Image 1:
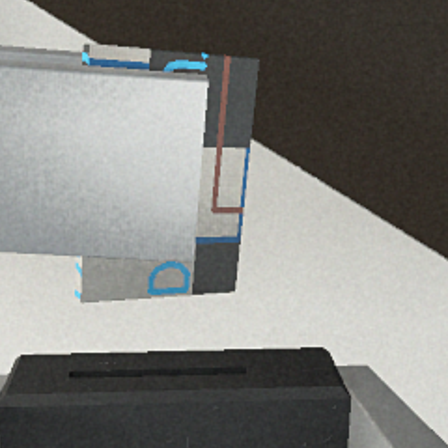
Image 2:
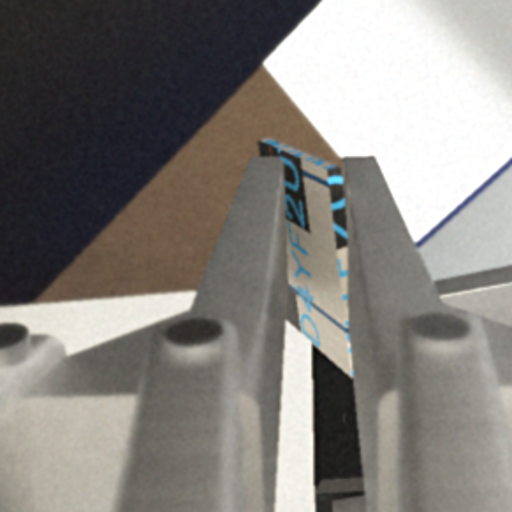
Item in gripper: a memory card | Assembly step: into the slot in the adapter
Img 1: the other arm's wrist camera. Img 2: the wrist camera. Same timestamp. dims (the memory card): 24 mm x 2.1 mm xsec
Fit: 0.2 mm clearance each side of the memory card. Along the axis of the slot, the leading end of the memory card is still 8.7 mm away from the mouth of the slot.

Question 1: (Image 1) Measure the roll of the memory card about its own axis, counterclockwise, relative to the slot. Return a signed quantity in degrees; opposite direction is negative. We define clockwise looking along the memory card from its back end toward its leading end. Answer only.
27
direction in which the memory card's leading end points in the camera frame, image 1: [-0.08, 0.93, 0.35]
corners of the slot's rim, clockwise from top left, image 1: (69, 371), (246, 366), (248, 373), (68, 378)
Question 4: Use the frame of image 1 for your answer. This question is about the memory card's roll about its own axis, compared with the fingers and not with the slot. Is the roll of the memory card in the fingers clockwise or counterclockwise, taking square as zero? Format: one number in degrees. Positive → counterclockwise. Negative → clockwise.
27
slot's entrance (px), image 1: (158, 372)
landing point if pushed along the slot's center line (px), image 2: (323, 388)
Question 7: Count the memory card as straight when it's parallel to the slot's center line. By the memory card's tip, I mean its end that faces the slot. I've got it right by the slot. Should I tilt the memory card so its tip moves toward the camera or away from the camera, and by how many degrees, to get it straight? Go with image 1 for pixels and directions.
Tip away from the camera, 3°
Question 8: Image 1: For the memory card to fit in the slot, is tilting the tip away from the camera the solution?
Yes
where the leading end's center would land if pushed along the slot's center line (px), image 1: (160, 353)
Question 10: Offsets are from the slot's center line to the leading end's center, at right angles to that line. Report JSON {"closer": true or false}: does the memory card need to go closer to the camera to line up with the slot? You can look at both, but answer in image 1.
{"closer": true}
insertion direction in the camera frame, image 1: [0.02, 0.91, 0.40]
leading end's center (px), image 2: (320, 344)
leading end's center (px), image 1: (158, 295)
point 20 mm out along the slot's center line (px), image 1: (153, 228)
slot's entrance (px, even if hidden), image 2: (365, 387)
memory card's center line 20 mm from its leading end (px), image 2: (305, 227)
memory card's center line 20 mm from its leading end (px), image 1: (168, 148)
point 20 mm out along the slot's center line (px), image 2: (360, 280)
